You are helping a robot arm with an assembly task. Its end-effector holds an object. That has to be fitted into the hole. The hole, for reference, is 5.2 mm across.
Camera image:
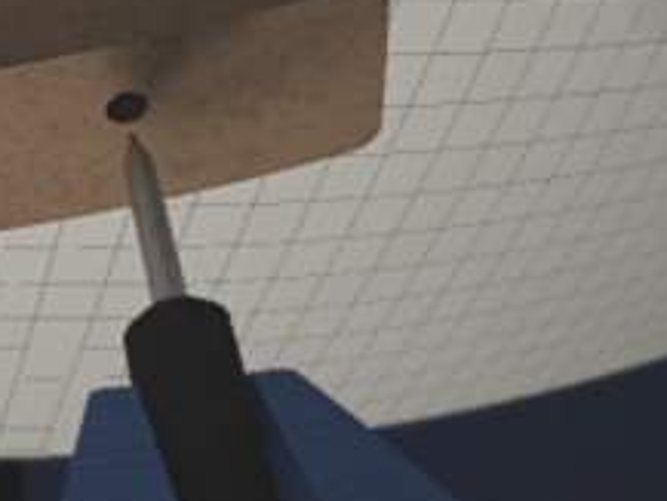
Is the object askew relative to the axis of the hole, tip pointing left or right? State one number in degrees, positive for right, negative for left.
0

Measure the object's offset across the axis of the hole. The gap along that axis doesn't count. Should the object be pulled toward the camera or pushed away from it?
pulled

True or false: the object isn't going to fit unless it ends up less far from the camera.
True

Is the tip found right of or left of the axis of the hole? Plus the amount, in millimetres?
0.3 mm left

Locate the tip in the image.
x=130, y=133

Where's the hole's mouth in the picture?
x=127, y=109

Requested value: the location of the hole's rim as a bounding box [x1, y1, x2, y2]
[106, 93, 147, 124]

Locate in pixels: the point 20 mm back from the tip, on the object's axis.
x=160, y=256

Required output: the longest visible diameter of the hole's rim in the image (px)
42

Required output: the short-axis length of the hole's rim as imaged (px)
29

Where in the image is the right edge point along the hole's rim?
x=147, y=103

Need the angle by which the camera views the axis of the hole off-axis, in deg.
44

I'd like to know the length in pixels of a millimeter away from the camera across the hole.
5.7

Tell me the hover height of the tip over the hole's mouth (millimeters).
3.4

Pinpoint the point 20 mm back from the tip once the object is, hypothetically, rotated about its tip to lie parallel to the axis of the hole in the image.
x=160, y=256
